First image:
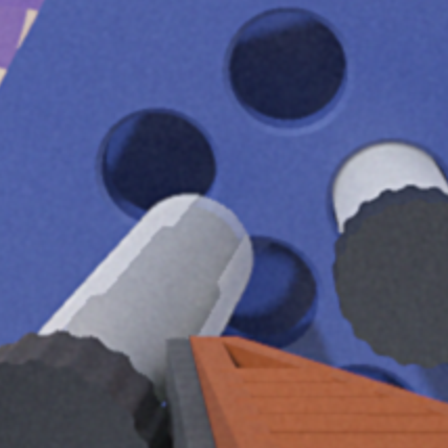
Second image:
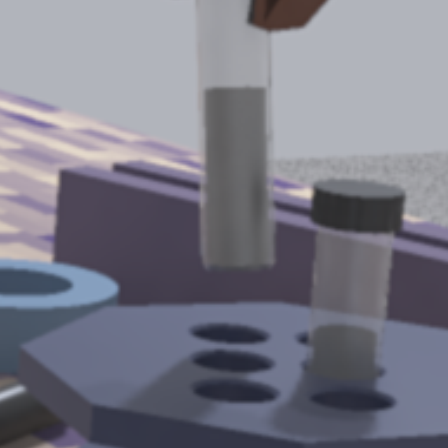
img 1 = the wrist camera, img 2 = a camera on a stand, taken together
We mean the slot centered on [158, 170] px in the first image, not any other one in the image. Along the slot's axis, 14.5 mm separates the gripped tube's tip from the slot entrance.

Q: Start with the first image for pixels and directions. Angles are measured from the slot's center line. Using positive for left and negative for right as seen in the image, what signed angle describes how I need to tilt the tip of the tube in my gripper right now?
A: 8°
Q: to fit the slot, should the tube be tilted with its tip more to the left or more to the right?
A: left
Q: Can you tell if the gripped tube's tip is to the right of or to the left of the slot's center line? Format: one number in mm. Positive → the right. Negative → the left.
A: 5
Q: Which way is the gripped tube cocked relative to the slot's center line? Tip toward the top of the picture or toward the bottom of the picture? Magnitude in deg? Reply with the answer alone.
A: 0°
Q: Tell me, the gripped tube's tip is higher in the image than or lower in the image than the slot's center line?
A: lower
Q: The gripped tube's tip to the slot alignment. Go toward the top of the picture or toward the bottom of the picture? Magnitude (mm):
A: up, 6 mm
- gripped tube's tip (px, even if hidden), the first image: (194, 252)
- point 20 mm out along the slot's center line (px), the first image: (143, 211)
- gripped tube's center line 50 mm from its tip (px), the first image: (72, 426)
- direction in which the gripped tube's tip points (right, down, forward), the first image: [0.28, -0.10, 0.96]
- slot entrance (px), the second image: (229, 333)
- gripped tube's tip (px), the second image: (238, 266)
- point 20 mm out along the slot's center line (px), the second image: (238, 228)
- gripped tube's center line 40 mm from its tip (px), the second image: (233, 46)
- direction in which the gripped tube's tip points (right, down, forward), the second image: [0.02, 1.00, 0.07]
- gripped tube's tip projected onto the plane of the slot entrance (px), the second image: (232, 344)
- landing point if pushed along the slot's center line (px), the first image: (200, 219)
